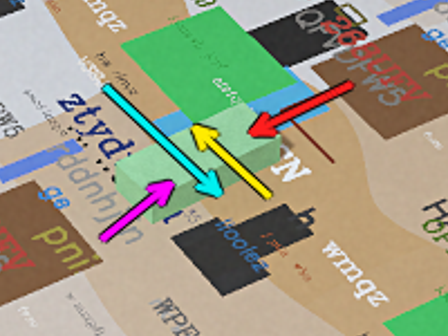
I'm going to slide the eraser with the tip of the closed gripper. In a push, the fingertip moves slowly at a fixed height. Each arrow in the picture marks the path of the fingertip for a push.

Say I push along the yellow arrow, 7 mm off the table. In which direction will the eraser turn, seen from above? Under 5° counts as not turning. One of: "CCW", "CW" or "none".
CCW
